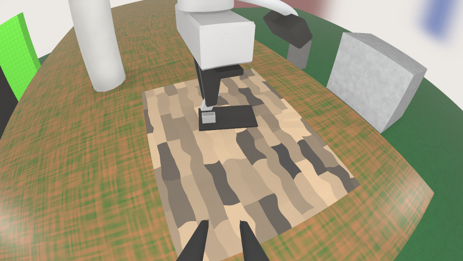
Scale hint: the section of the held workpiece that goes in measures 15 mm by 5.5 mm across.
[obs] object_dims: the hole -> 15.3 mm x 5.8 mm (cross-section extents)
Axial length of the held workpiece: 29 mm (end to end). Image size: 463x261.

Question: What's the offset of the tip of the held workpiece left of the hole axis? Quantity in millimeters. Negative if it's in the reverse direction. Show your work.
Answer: Leading end at (205, 109), hole at (208, 114)
Gap along the axis ≈ 8.6 mm
Pushed straight in, it lands at (206, 114)
Its miss has a component of 2.3 px left
Scale that way ≈ 0.75 px/mm
Offset = 2.3 / 0.75 = 3.1 mm
Answer: 3.1
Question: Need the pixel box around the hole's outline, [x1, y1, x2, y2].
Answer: [202, 112, 214, 115]
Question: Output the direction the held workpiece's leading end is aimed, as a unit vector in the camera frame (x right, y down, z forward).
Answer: [-0.38, 0.60, 0.71]
